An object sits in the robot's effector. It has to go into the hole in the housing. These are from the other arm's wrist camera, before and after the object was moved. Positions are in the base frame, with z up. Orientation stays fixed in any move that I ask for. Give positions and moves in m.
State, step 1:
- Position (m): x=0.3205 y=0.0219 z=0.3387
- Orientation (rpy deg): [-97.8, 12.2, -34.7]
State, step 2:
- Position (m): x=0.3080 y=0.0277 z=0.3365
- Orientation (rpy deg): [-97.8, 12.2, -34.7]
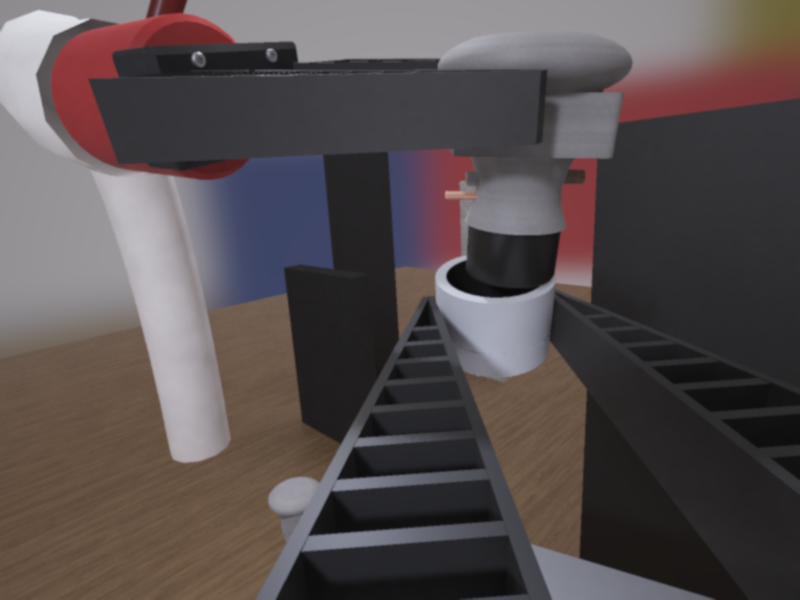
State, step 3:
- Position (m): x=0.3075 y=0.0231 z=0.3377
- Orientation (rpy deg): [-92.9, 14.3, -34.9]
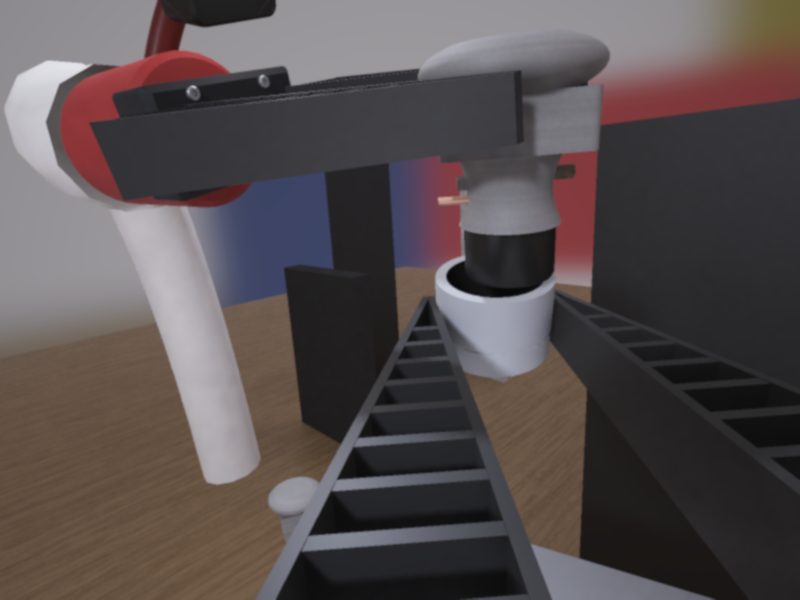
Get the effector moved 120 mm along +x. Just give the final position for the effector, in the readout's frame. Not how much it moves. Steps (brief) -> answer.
Now at x=0.3075 y=0.0231 z=0.3377
Move by x=0.1200 y=0.0000 z=0.0000
x: 0.3075 + 0.1200 = 0.4275
y: 0.0231 + 0.0000 = 0.0231
z: 0.3377 + 0.0000 = 0.3377
Answer: x=0.4275 y=0.0231 z=0.3377
